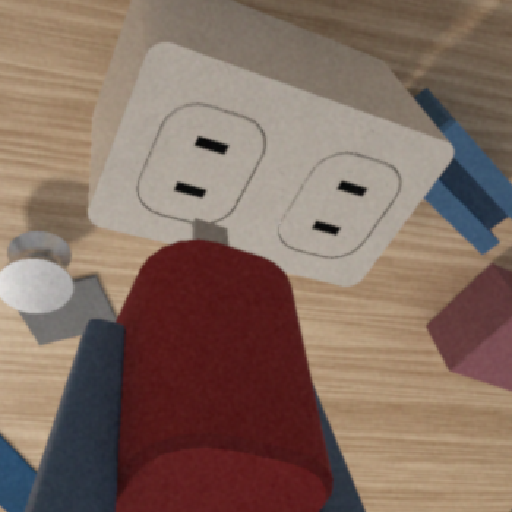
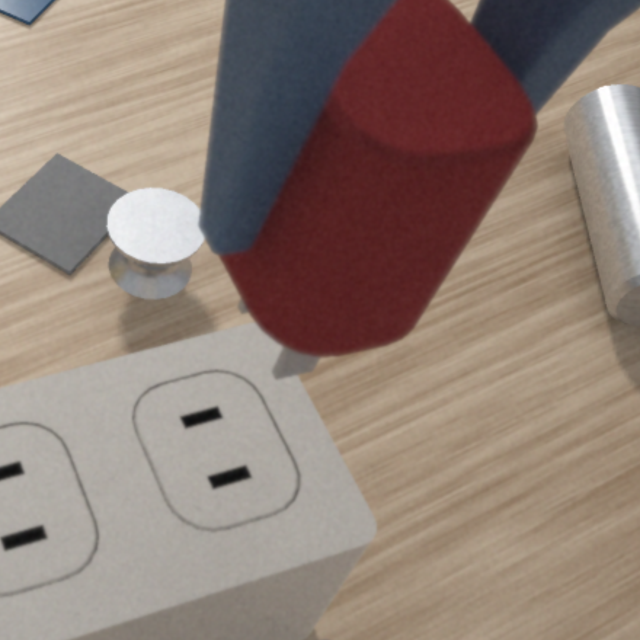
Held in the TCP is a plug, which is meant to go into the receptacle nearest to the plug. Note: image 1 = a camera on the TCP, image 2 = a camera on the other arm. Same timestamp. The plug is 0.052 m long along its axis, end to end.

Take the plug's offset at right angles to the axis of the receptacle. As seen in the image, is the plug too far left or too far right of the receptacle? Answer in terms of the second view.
Too far right
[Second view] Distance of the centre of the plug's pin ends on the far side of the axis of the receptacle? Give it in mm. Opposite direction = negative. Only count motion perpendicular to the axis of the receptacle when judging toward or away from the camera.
3
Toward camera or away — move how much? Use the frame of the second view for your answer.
3 mm toward the camera.
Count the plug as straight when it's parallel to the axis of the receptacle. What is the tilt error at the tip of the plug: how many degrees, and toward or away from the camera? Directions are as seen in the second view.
3° toward the camera
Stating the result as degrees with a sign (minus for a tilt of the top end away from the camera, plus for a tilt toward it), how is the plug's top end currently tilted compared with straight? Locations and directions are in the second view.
-3°
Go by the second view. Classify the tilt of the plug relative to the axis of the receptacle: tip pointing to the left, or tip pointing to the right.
left
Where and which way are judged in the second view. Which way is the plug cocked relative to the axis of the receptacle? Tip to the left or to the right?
left
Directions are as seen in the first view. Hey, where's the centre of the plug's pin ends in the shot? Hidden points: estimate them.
[196, 250]
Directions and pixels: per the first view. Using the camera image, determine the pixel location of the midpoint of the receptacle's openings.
[200, 168]
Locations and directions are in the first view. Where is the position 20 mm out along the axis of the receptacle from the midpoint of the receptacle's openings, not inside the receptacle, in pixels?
[211, 222]
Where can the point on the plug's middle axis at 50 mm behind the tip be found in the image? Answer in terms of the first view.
[205, 504]
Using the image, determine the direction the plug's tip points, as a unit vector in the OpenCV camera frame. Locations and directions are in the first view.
[-0.03, -0.60, 0.80]
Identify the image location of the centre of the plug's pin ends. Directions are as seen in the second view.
[273, 340]
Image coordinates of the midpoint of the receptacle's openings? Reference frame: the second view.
[215, 446]
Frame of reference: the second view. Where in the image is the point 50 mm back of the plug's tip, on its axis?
[396, 75]
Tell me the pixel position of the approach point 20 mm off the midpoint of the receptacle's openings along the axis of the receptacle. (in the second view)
[234, 384]
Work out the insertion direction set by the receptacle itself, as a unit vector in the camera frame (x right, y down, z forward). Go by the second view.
[-0.05, 0.54, 0.84]
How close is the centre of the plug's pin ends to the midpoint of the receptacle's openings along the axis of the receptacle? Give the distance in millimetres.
31 mm
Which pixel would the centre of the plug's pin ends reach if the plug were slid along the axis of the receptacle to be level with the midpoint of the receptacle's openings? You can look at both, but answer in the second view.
[239, 440]
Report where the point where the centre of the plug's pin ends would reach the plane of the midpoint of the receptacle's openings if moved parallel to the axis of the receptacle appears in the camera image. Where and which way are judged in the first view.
[181, 162]
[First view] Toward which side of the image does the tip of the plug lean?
Right
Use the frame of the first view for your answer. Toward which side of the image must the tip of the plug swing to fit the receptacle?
Left
